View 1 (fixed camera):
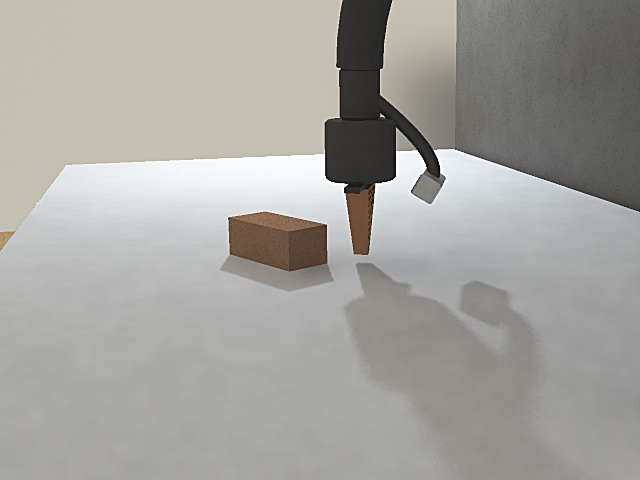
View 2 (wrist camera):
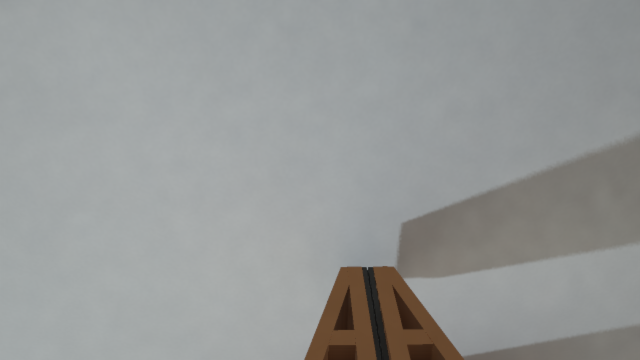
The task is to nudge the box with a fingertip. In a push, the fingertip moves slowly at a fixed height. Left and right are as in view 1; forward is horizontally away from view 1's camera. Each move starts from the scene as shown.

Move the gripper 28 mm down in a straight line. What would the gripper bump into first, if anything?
The table

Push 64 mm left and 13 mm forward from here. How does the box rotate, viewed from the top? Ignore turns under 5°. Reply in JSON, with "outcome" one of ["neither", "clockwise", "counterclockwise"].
{"outcome": "clockwise"}

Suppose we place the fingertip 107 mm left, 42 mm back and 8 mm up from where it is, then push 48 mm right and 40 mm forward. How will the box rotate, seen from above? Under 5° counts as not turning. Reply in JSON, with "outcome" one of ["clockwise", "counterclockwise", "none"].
{"outcome": "counterclockwise"}

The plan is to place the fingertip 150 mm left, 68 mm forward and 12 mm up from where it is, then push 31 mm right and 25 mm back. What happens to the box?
It slides along with almost no turn.

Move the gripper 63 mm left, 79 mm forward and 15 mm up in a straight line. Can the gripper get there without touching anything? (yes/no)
yes

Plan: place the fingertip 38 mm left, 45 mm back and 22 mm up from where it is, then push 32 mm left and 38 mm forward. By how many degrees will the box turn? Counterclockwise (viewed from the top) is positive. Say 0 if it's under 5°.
0

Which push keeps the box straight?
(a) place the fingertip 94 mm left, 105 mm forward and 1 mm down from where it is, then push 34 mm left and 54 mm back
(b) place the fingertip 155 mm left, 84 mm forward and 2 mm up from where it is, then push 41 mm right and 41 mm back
(b)

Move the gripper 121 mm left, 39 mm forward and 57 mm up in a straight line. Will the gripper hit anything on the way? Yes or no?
Yes

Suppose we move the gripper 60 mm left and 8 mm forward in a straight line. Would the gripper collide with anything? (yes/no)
yes

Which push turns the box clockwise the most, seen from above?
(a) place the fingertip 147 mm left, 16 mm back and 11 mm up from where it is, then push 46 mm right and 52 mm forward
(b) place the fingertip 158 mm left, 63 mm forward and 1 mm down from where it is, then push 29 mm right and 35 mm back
(a)
